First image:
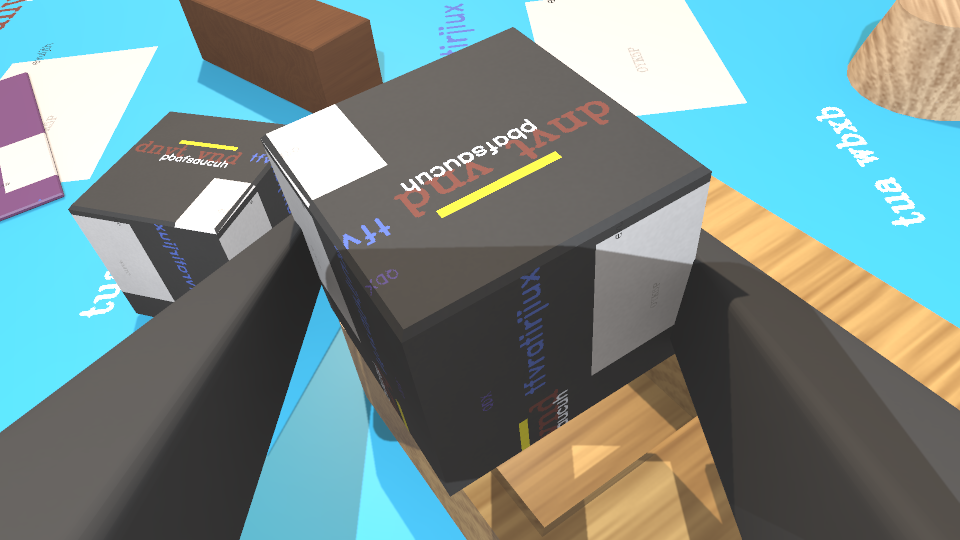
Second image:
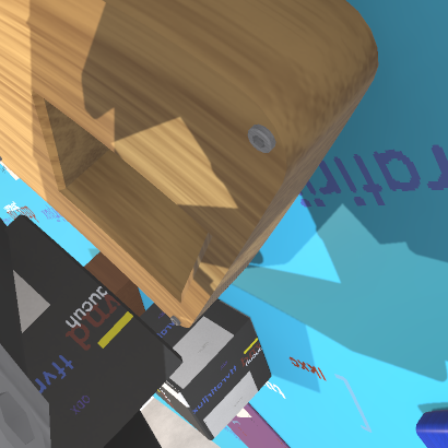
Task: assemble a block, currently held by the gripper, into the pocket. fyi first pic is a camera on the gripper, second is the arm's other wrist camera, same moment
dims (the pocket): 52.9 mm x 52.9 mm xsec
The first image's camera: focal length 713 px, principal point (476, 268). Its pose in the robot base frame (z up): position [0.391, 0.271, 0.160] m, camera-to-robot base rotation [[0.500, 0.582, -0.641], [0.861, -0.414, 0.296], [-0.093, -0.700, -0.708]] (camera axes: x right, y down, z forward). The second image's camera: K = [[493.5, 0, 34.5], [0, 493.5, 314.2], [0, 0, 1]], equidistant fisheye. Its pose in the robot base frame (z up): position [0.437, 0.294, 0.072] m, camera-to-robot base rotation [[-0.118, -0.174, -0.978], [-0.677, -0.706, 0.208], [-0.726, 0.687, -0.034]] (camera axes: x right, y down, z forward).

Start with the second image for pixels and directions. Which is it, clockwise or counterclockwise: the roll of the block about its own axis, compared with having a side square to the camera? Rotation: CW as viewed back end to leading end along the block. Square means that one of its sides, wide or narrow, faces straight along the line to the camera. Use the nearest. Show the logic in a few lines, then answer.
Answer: Across its leading end, its midline runs from (35, 251) to (164, 369)
Square to the camera, that would run from (35, 247) to (161, 370)
So it's rolled about 8° counterclockwise
=> Counterclockwise
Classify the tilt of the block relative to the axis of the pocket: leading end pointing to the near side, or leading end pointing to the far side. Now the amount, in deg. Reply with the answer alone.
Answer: 3° to the far side
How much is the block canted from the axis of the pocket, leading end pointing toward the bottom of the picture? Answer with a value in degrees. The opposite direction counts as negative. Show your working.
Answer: Leading end at (98, 308)
20 mm back along its center line: (44, 364)
If it were straight, that would be at (42, 362)
The difference has a component of 2.4 px toward the bottom of the picture
At about 3.92 px/mm, that's 2.4 / 3.92 = 0.6 mm
Its back end leans asin(0.6 / 20) = 2° that way, so its leading end points toward the top of the picture
=> -2
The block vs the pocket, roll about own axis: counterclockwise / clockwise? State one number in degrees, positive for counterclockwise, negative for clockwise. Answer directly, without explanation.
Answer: -3
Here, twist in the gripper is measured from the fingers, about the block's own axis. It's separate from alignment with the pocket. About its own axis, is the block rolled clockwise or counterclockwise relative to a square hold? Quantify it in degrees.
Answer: 32° counterclockwise
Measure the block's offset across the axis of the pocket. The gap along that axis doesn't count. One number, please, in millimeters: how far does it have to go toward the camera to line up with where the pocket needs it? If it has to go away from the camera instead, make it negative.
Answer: -4.1 mm
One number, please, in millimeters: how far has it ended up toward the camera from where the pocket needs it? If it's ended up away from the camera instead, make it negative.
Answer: +4.1 mm
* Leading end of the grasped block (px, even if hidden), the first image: (494, 331)
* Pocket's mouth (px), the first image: (564, 363)
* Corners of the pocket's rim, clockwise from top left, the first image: (404, 348), (579, 247), (740, 379), (544, 522)
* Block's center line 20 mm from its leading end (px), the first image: (485, 263)
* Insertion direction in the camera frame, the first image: [0.09, 0.70, 0.71]
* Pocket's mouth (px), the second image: (116, 207)
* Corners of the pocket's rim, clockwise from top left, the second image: (36, 96), (204, 233), (177, 297), (61, 191)
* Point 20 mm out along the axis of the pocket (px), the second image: (64, 255)
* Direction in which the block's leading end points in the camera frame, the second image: [0.70, -0.71, 0.09]
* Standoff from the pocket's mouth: 23.6 mm
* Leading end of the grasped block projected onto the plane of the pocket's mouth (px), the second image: (161, 247)
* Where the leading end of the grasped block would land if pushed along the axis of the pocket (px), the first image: (503, 401)
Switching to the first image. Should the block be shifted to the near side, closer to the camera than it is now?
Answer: No
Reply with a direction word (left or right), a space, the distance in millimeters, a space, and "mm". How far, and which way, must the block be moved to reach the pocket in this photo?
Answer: right 13.9 mm
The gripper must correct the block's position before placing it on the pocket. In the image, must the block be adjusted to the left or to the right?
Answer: To the right
